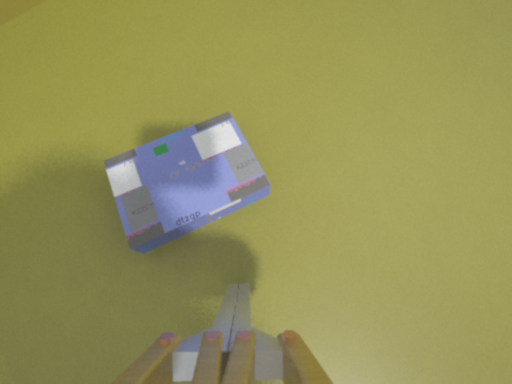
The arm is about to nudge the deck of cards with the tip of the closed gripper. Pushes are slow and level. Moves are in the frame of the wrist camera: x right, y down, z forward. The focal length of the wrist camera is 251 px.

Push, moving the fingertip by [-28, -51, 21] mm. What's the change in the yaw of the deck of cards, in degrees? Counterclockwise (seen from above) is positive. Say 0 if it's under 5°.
0

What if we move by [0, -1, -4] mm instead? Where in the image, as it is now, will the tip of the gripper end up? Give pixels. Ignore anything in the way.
[238, 293]
